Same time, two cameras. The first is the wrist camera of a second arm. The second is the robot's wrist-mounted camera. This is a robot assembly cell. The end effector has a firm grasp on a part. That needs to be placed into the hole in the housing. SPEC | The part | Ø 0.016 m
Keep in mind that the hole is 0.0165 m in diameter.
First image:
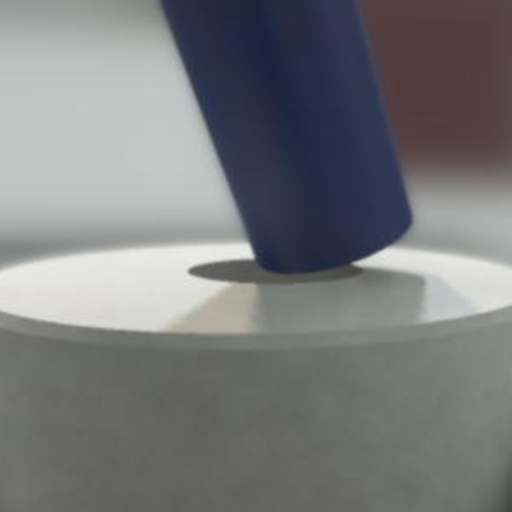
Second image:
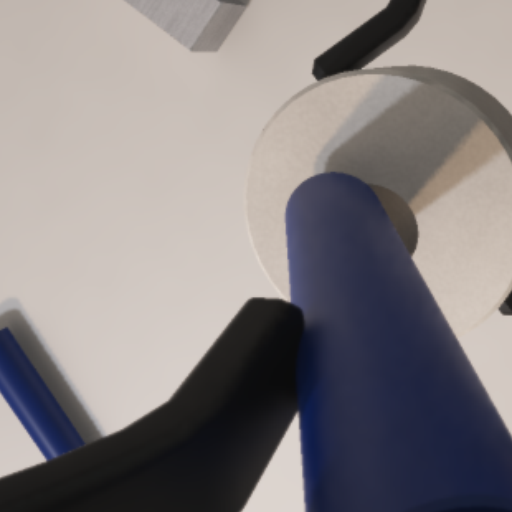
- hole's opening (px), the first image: (277, 269)
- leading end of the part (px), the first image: (334, 236)
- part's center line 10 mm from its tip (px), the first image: (303, 135)
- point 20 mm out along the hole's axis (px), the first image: (268, 44)
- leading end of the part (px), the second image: (335, 218)
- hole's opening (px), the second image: (371, 230)
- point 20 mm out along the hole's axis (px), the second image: (335, 258)
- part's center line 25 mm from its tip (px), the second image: (346, 255)
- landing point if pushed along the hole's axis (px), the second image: (340, 215)
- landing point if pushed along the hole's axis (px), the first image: (335, 267)

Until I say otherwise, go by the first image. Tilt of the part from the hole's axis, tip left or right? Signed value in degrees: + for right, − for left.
16

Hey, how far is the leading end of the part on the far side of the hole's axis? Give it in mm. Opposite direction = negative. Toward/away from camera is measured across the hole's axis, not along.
1.7

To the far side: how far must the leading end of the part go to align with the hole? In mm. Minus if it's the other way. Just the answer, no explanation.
-1.7

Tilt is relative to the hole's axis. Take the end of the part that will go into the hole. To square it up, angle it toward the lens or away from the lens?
Toward the lens

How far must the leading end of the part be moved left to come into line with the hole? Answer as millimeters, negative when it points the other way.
5.6
